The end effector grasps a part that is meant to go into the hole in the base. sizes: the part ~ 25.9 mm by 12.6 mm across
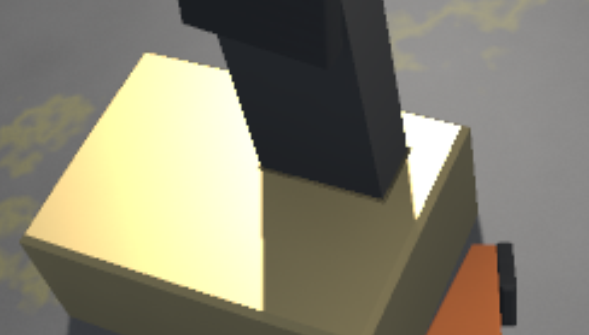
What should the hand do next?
It's lined up and straight, so slide it straight in.

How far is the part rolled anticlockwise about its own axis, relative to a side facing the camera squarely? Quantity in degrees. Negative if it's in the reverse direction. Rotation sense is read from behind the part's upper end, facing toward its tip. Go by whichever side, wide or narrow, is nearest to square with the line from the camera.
-36
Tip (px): [333, 158]
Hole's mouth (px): [334, 158]
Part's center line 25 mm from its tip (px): [312, 71]
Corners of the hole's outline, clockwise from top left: [288, 119], [409, 149], [383, 200], [260, 168]
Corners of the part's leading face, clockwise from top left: [288, 119], [407, 149], [382, 199], [261, 167]
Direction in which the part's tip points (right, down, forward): [0.06, 0.52, 0.85]
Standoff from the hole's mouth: 0.2 mm
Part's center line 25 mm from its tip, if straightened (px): [312, 71]
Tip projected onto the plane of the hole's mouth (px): [334, 158]
